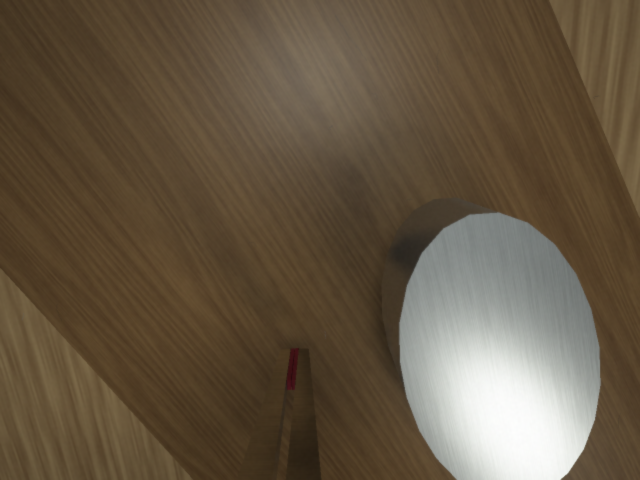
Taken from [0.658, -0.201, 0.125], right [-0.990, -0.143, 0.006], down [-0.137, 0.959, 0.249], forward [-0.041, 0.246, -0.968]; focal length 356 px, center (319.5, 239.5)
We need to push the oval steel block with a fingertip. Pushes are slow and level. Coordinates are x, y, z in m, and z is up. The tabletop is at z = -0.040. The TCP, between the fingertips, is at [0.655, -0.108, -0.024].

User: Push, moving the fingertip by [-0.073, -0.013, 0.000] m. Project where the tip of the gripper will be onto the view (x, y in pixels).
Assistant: [451, 346]

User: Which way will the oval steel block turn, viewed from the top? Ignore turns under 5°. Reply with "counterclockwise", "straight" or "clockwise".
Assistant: straight

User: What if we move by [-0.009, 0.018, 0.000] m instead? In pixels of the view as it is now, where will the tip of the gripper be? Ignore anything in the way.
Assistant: [308, 387]
